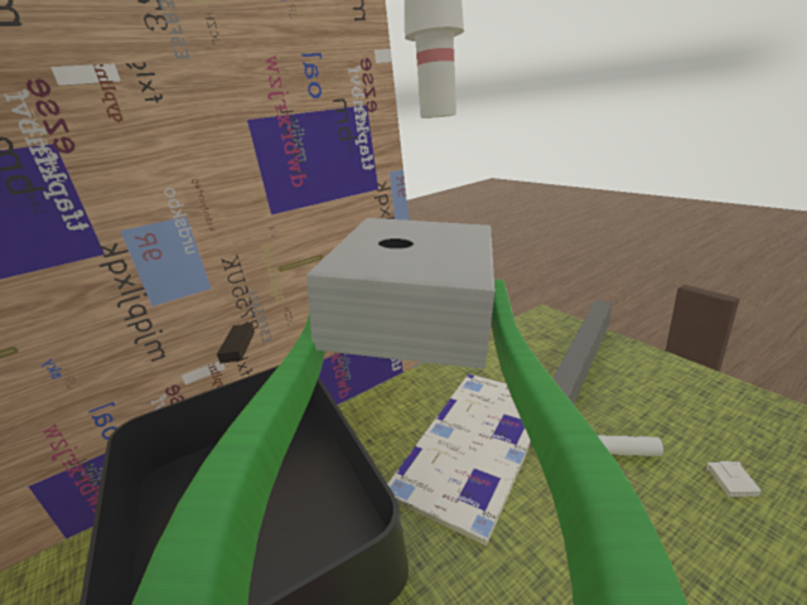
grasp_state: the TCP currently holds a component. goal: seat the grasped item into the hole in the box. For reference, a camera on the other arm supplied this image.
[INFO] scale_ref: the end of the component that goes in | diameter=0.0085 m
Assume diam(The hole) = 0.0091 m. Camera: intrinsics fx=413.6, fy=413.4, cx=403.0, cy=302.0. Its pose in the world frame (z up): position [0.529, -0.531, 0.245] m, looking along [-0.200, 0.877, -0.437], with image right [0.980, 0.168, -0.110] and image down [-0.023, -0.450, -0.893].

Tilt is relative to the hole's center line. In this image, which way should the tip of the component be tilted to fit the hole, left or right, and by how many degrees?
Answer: Left, 6 degrees

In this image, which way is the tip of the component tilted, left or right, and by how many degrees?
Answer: Right, 6 degrees

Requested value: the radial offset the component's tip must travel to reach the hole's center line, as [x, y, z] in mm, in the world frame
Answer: [-8.4, -7.6, 1.3]

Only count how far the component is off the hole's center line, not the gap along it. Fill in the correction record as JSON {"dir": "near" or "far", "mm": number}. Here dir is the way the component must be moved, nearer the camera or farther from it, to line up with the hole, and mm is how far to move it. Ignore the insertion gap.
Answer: {"dir": "near", "mm": 6.4}

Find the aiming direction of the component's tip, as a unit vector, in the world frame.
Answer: [-0.01, -0.08, -1.00]

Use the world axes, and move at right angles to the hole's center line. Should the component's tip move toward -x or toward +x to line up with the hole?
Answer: -x

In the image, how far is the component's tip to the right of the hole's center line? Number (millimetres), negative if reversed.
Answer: 9.4

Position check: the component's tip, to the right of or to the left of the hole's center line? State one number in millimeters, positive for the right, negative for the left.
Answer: 9.4

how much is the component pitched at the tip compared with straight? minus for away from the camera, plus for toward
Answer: +4°

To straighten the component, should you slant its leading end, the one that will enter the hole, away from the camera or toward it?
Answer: away

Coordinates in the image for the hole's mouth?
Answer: (395, 243)

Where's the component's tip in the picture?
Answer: (438, 116)

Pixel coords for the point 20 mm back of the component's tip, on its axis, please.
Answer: (433, 16)

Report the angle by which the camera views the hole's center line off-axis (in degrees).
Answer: 73°

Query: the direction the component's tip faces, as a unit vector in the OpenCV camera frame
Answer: [0.09, 0.93, 0.37]

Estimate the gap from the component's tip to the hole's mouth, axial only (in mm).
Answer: 29.3 mm

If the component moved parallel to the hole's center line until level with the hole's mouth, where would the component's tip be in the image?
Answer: (432, 237)
